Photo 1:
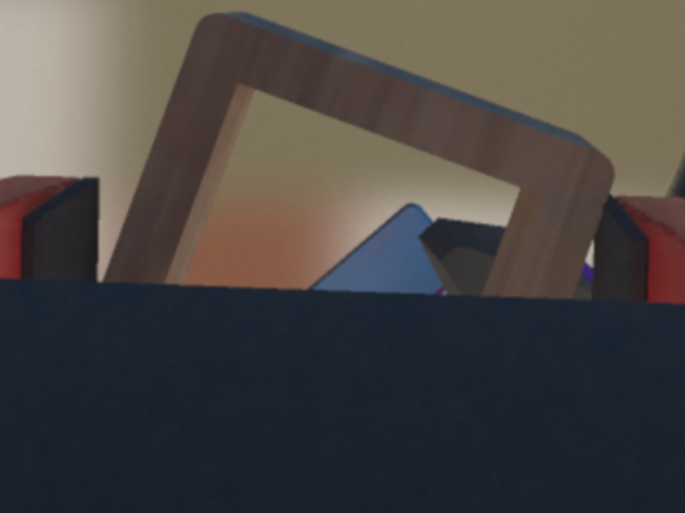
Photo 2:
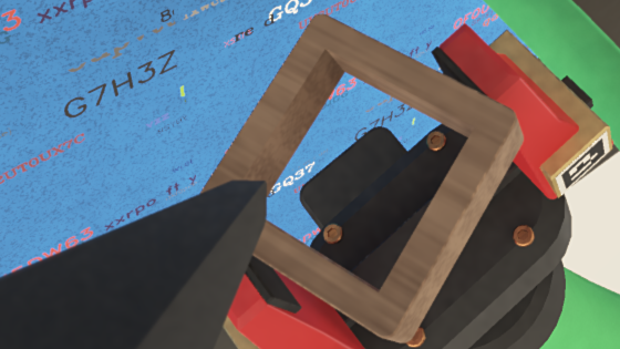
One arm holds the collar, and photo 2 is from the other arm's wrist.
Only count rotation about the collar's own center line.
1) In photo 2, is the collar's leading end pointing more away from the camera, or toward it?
toward

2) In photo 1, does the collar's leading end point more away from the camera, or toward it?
away

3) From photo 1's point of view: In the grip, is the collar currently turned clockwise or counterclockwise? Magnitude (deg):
clockwise, 18°
